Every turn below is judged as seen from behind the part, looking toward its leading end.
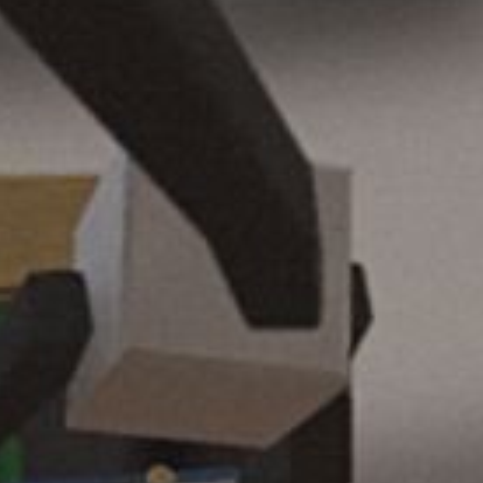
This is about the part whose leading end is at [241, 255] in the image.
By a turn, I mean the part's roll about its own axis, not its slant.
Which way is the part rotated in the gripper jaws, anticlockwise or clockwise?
anticlockwise
